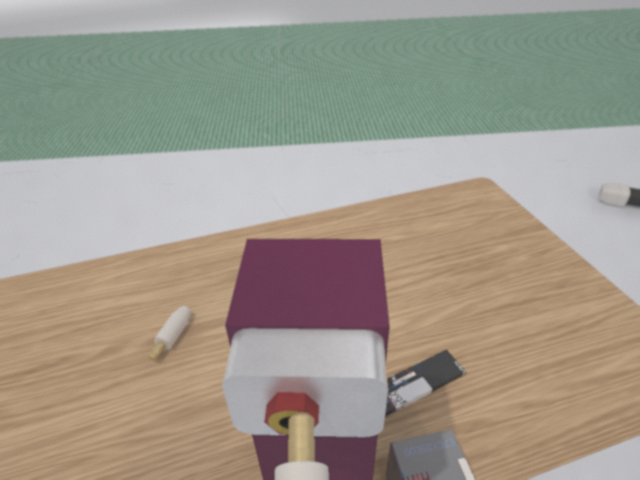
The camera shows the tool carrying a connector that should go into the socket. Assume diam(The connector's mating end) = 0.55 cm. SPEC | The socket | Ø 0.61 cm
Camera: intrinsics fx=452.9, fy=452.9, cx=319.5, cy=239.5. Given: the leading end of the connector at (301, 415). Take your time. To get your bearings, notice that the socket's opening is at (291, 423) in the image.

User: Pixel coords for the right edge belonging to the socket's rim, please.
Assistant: (303, 423)

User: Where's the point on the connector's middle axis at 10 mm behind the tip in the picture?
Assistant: (301, 464)

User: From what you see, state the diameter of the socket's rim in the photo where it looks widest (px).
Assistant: 26

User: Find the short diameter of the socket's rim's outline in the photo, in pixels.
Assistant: 13

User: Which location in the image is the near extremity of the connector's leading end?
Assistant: (301, 412)

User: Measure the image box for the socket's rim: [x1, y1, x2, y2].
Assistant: [278, 416, 303, 429]

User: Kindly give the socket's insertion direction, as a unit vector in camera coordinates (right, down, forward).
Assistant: [0.04, -0.64, 0.77]

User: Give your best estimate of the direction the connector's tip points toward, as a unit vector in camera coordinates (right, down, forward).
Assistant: [-0.03, -0.75, 0.66]

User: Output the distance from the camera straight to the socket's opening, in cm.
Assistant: 11.6 cm

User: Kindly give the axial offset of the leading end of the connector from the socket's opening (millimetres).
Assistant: 2.2

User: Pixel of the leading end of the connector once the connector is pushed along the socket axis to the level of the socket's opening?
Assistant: (302, 407)

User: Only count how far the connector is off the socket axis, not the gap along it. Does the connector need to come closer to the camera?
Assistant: No.

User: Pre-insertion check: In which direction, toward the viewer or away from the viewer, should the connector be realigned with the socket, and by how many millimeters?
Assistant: Away from the viewer, 7.5 mm

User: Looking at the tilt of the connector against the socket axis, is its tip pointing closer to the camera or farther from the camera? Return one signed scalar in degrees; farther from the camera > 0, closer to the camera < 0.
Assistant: -9

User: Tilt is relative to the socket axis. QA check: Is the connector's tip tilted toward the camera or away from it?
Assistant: The tip is tilted 9° toward the camera.

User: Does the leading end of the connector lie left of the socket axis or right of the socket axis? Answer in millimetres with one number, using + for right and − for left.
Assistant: 2.2

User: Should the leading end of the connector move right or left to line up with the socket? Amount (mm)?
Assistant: 2.2 mm left

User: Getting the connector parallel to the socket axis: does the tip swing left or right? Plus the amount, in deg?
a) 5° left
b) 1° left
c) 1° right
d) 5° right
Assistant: d

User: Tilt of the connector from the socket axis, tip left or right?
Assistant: Left

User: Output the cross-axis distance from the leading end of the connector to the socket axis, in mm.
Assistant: 7.8
